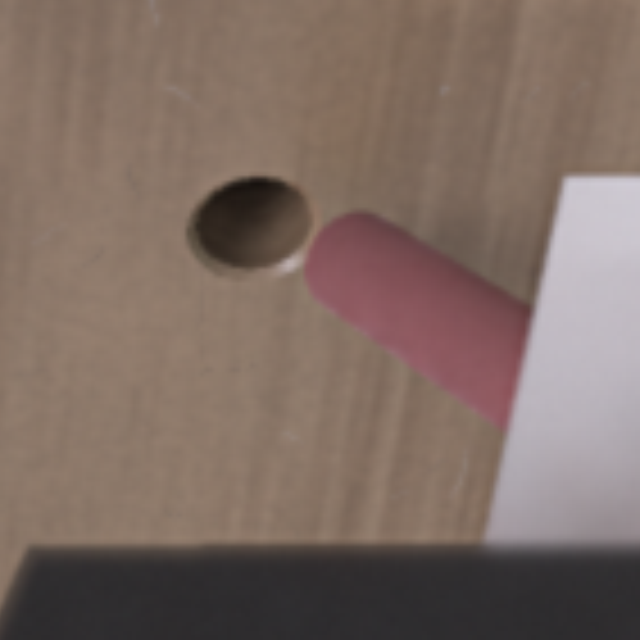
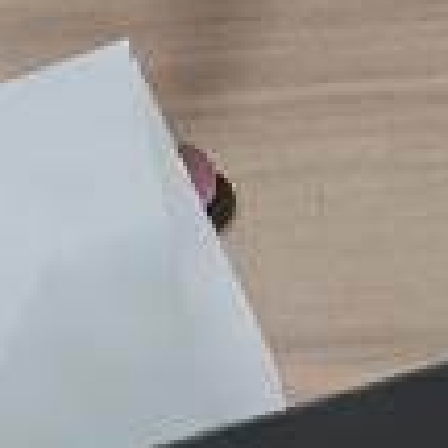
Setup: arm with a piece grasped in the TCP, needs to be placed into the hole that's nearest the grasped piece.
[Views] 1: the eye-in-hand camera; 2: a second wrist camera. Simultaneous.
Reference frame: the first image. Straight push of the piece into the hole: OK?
Not yet. Swing the piece's tail end 20.9 degrees left and 15.3 degrees away from the camera, pivoting on its tip. Move the piece 0.46 cm left. Then slide it straight in.
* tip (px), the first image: [354, 262]
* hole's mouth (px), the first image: [255, 229]
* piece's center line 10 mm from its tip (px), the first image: [444, 320]
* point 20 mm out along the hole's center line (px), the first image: [288, 485]
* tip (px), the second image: [181, 178]
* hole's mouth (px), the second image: [198, 204]
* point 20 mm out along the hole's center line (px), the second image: [219, 335]
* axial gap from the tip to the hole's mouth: 0.45 cm
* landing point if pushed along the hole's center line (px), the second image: [178, 154]
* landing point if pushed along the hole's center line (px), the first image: [344, 212]
